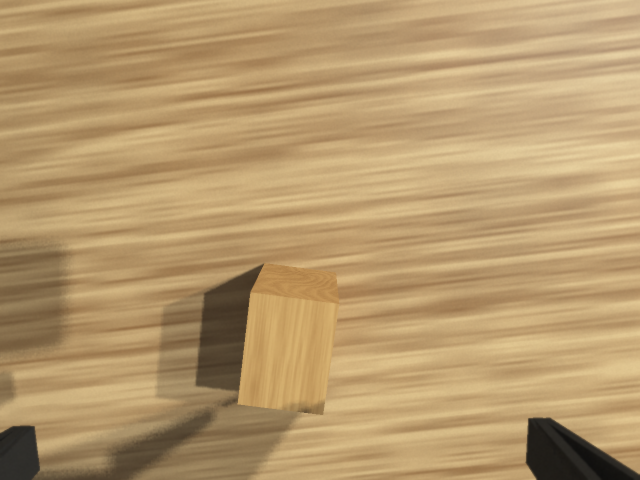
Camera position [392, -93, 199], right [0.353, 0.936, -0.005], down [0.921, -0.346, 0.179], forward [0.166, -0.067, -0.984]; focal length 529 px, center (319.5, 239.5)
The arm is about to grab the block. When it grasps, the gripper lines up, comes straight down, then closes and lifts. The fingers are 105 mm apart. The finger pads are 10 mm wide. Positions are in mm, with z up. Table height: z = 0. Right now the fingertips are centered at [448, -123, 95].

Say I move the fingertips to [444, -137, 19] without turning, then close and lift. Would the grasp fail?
No.

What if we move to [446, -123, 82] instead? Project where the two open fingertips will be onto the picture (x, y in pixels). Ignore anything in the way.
[64, 408] and [502, 401]
